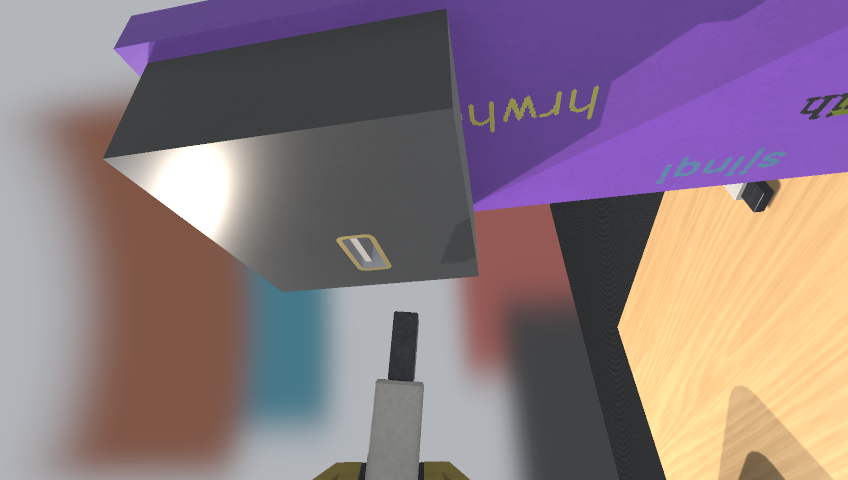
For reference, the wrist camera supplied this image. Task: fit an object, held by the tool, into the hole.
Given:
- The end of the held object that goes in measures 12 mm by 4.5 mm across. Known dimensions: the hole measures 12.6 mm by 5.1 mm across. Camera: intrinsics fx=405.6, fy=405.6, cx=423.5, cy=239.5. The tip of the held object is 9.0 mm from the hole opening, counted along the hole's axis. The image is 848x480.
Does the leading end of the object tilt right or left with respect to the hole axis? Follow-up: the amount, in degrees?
4° right
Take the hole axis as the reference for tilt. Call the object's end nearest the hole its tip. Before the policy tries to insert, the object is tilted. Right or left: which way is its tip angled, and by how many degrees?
Right, 4 degrees
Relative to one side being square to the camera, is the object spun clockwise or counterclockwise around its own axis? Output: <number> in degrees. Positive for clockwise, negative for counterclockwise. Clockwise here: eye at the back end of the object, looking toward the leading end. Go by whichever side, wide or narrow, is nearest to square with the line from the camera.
-3
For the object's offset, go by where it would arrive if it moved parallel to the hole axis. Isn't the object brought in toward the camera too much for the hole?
No
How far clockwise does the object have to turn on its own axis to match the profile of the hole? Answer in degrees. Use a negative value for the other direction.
-11
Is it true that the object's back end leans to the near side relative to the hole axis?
No
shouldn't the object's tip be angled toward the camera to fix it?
no
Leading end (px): (407,316)
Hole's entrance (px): (365,253)
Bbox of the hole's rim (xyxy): [340, 236, 387, 268]
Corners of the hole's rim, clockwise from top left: (340,239), (368,236), (387,266), (363,268)
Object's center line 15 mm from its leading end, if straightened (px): (406,397)
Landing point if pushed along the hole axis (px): (407,274)
